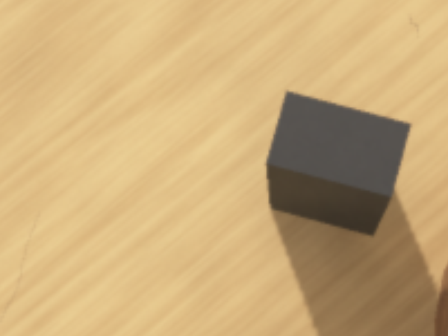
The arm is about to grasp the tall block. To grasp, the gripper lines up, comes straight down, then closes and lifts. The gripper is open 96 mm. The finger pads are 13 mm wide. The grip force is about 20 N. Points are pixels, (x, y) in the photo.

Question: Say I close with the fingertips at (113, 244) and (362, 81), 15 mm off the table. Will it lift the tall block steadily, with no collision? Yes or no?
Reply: No
